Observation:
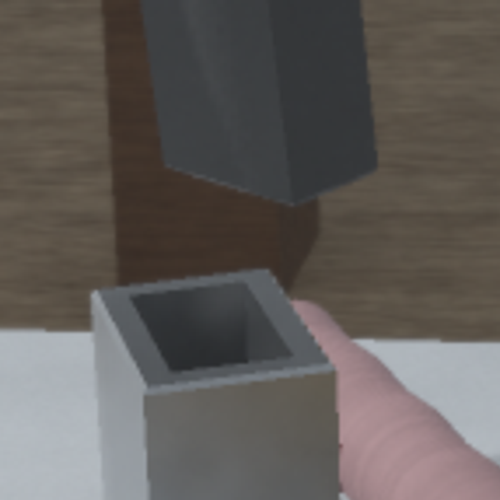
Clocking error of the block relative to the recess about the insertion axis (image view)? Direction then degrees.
CCW 25 deg
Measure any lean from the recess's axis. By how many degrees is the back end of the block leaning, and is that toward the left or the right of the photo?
5°, toward the left.
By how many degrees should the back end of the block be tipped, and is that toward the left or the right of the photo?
5°, toward the right.
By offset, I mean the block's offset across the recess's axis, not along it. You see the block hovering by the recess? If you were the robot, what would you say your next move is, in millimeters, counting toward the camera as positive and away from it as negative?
+3.1 mm
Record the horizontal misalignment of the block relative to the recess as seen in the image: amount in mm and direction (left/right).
4.6 mm right
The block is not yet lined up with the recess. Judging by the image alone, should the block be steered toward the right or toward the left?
Toward the left
